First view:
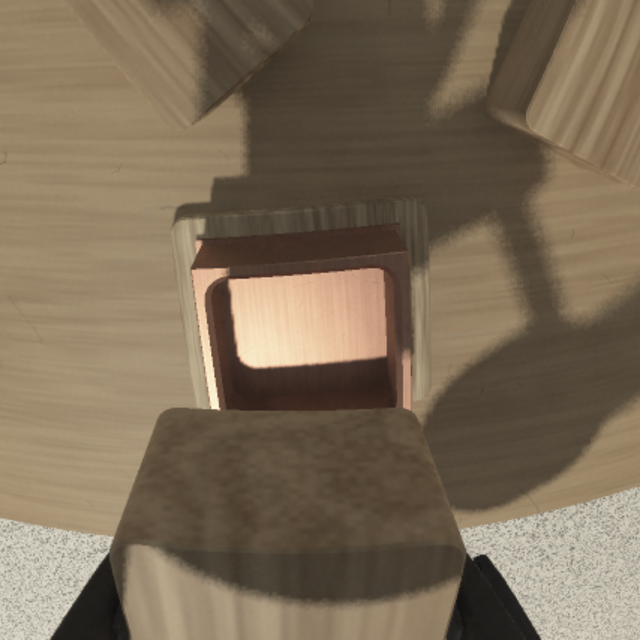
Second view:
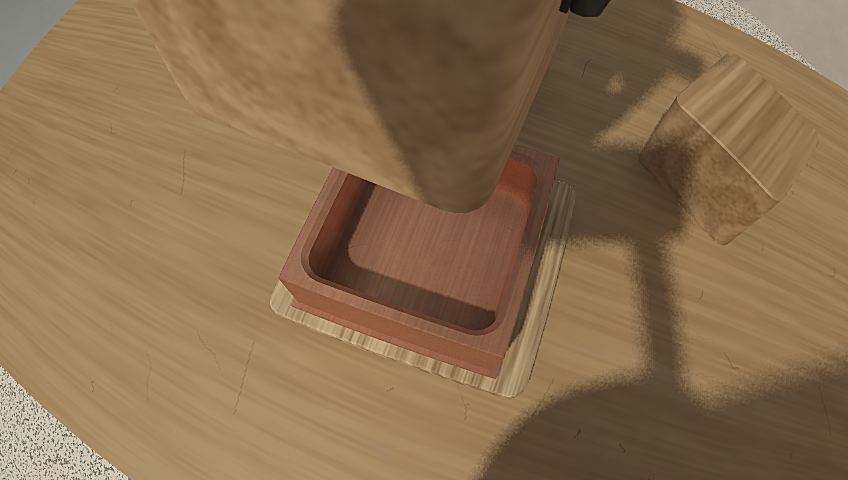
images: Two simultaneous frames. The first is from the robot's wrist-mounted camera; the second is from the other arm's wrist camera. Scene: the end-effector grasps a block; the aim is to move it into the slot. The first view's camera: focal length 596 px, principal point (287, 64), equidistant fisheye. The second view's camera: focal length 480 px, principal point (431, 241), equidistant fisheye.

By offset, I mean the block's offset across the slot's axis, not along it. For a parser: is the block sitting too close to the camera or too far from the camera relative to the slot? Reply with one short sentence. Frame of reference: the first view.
It is too far from the camera.
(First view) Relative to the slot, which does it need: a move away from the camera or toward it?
toward
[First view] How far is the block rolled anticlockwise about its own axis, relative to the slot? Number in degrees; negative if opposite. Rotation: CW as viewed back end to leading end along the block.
-5
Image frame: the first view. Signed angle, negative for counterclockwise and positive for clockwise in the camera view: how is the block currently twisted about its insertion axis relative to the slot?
5°
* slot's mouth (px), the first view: (307, 357)
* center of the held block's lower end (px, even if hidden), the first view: (287, 503)
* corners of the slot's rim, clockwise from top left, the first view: (207, 282), (393, 267), (398, 419), (228, 432)
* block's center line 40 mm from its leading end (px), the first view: (287, 632)
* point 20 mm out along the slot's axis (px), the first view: (309, 387)
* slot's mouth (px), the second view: (427, 213)
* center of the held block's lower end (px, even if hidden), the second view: (389, 42)
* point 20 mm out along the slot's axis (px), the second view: (427, 180)
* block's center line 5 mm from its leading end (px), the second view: (387, 22)
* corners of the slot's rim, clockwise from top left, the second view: (375, 115), (542, 165), (492, 335), (299, 268)
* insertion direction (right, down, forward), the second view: [-0.01, 0.40, 0.92]
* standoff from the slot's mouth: 71.7 mm
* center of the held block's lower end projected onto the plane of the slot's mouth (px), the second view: (403, 214)
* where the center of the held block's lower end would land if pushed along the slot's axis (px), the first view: (287, 366)
